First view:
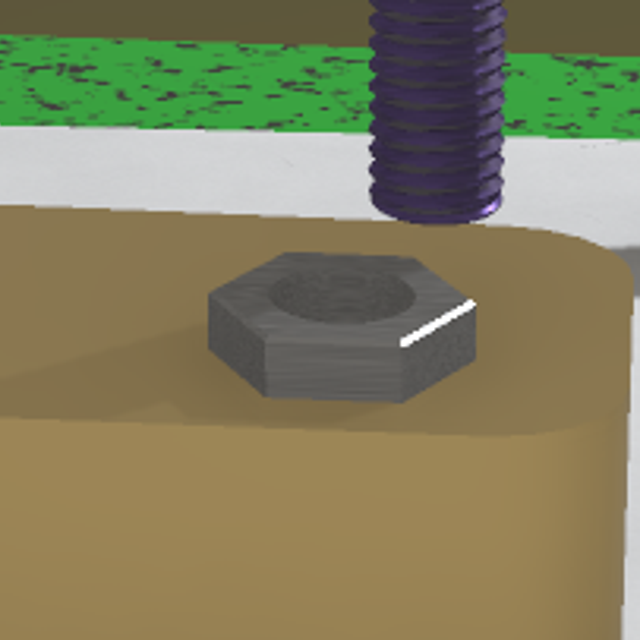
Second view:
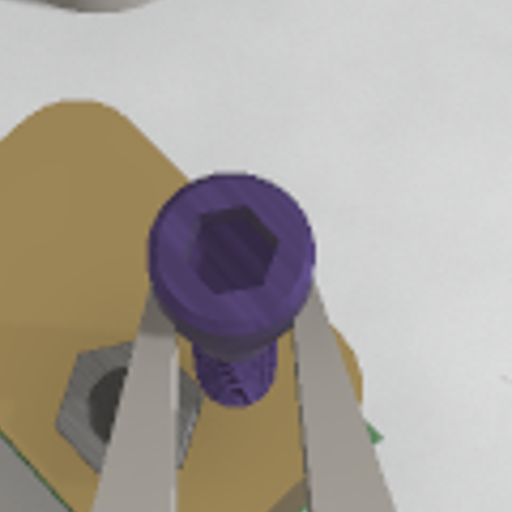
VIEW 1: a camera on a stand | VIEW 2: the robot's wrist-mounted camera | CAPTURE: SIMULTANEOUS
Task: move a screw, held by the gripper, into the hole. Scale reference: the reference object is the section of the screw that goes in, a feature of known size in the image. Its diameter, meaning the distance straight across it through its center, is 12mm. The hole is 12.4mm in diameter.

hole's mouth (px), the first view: x=342, y=295
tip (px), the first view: x=436, y=203
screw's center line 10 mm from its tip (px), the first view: x=437, y=93
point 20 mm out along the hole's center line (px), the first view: x=341, y=69
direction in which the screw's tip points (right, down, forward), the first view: [-0.06, 0.87, 0.49]
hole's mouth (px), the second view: x=128, y=407
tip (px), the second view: x=235, y=369
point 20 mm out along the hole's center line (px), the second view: x=118, y=381
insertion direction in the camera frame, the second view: [0.05, 0.28, 0.96]
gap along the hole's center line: 2.8 mm
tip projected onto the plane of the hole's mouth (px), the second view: x=235, y=373
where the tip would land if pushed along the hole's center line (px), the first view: x=436, y=233
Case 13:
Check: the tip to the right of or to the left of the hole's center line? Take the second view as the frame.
right
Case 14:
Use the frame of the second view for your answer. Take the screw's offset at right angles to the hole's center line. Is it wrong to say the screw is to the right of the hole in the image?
No
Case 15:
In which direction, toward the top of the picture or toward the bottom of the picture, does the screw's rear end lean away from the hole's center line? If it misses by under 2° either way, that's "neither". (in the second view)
neither
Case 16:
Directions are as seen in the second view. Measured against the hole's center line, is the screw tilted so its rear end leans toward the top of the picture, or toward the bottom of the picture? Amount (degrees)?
0°
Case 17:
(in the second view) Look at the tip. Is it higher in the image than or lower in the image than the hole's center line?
higher
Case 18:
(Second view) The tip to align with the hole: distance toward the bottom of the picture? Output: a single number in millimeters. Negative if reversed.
5.0
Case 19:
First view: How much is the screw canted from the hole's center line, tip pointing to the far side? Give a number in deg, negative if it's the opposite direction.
0
